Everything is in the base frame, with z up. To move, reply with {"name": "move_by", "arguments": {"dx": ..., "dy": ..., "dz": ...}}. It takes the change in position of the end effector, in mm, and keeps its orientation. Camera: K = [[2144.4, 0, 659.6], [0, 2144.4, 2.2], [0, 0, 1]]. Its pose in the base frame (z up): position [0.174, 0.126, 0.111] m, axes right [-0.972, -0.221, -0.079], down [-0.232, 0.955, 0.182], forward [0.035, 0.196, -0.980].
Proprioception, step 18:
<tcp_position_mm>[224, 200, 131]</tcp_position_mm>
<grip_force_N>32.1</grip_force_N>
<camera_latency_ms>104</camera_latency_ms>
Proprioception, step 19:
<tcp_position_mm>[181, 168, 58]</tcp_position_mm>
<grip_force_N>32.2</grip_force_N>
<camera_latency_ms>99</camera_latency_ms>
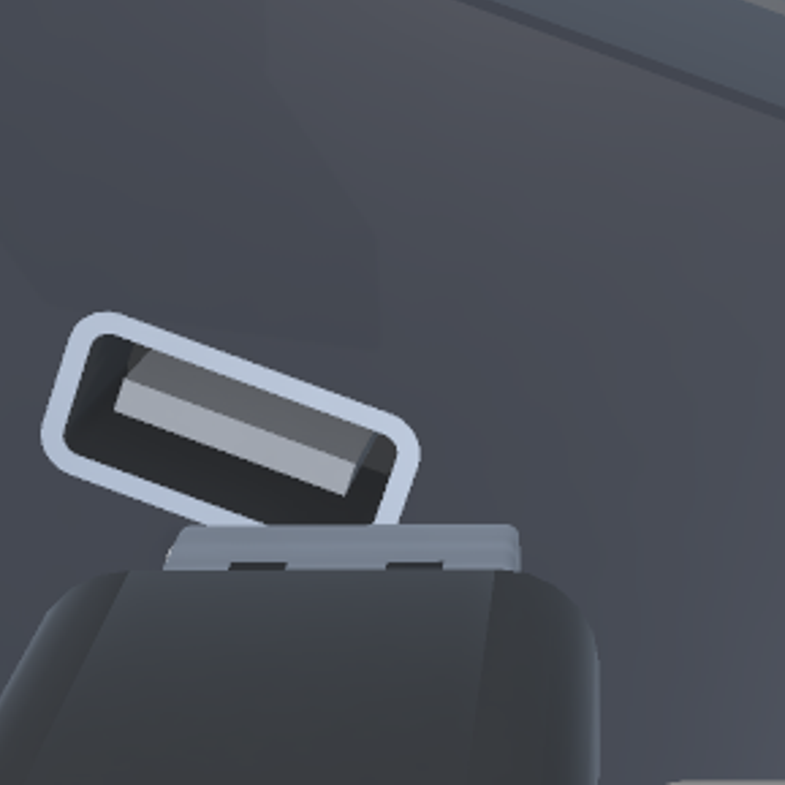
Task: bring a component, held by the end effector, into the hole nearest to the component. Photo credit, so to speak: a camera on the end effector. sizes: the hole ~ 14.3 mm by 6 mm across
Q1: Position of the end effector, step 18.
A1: [224, 200, 131]

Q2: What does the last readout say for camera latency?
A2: 99 ms

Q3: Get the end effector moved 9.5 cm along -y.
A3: {"name": "move_by", "arguments": {"dx": 0, "dy": -95, "dz": 0}}

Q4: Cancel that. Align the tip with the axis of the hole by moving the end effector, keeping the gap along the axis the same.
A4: {"name": "move_by", "arguments": {"dx": 7, "dy": -1, "dz": 0}}
